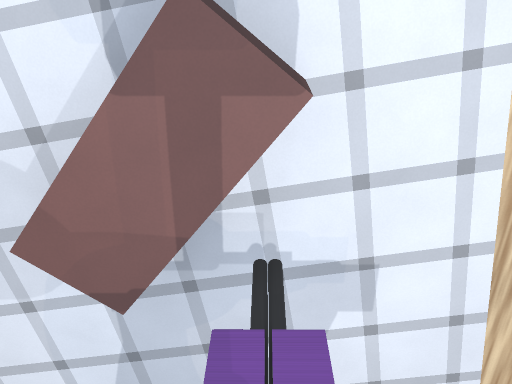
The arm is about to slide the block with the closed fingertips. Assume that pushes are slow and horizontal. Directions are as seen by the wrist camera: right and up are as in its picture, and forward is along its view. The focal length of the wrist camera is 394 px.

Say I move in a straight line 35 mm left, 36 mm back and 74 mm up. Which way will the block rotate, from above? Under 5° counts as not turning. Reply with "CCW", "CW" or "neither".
CCW

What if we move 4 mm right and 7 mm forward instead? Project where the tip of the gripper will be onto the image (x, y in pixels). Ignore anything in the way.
(276, 266)
